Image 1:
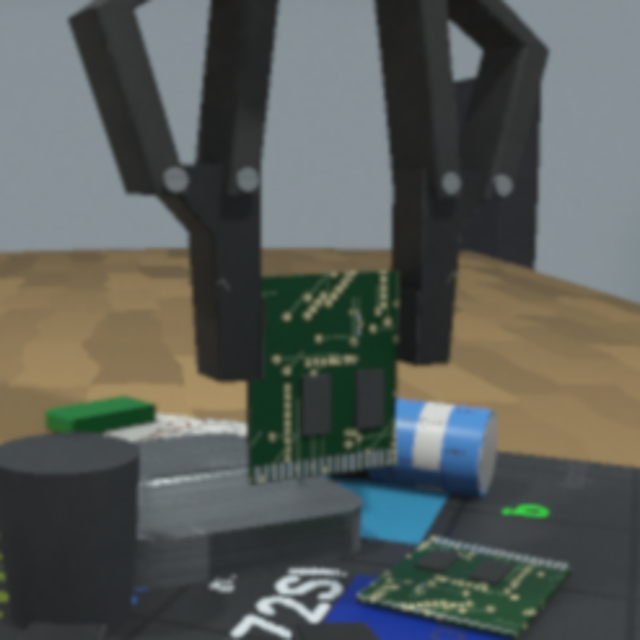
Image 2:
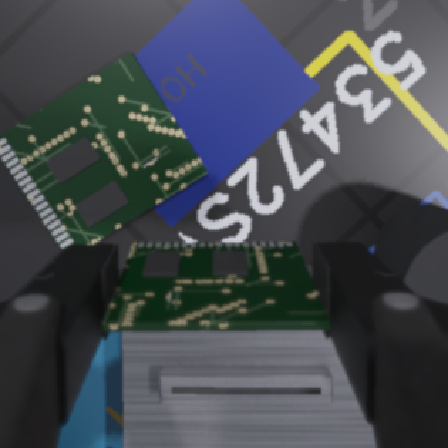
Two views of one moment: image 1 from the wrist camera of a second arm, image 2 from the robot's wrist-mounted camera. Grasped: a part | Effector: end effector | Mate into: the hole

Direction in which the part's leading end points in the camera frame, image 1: [0.02, 0.97, 0.26]
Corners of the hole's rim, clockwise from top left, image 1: (145, 477), (280, 460), (284, 462), (148, 479)
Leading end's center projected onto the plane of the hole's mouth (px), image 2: (214, 235)
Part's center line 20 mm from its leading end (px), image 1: (324, 386)
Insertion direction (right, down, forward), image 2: [0.00, -0.12, 0.99]
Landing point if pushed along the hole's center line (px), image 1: (322, 512)
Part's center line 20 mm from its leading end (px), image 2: (215, 274)
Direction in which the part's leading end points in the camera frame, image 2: [-0.01, -0.17, 0.99]
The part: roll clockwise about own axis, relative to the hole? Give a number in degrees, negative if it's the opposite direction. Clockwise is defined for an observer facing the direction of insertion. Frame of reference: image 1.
-1
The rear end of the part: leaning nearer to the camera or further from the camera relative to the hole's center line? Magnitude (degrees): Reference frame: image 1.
2 degrees further
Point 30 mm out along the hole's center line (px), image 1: (217, 354)
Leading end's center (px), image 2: (214, 245)
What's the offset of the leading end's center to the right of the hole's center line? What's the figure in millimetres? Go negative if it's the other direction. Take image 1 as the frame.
+26
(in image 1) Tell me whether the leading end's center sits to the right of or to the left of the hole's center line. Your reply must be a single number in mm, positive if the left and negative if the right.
-26
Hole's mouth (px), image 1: (216, 469)
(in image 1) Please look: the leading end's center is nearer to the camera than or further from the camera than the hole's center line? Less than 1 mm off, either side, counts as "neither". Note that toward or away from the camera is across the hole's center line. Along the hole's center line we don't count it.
Nearer
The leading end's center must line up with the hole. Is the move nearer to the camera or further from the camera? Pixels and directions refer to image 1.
Further
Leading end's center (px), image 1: (324, 474)
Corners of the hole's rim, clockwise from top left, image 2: (171, 387), (321, 387), (321, 394), (171, 394)
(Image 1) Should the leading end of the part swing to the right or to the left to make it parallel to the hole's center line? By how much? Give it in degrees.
2 degrees left
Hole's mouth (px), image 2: (246, 390)
